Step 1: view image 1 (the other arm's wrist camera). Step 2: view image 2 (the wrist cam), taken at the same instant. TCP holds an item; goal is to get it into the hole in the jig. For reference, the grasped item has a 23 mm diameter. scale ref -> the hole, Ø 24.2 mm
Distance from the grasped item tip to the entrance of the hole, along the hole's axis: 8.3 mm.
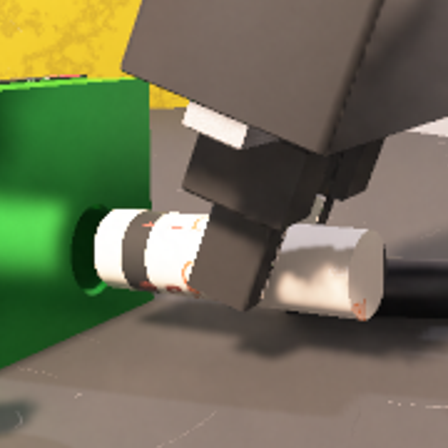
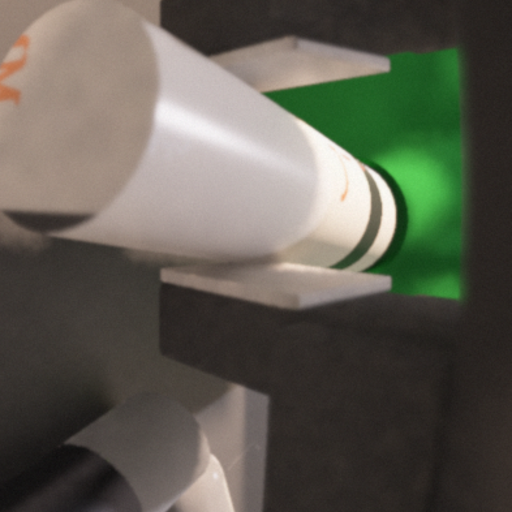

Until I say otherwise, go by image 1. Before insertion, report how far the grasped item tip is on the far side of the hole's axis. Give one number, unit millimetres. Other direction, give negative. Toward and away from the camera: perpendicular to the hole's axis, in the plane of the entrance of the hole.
-0.4
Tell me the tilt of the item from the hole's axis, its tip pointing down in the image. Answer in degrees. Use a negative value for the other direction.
-1
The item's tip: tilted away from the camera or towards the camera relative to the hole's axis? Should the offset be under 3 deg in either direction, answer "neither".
away
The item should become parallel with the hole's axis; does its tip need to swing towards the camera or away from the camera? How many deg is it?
towards, 7 deg
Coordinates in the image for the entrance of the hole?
(95, 249)
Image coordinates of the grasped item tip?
(119, 248)
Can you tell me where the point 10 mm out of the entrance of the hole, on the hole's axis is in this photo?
(124, 251)
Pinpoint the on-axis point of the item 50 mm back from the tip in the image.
(266, 264)
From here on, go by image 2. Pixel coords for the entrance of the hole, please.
(348, 218)
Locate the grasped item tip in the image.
(340, 218)
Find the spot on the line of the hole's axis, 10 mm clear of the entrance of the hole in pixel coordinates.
(332, 219)
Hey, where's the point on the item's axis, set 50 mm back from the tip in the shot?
(218, 171)
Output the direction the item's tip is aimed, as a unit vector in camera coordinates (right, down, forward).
[0.58, 0.20, 0.79]
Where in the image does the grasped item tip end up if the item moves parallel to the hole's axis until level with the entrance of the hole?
(352, 218)
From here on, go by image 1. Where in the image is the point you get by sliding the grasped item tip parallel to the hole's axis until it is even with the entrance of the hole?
(95, 246)
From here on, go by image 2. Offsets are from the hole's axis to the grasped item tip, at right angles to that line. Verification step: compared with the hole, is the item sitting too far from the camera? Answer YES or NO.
NO
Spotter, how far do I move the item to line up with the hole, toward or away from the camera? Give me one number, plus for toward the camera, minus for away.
-1.0 mm
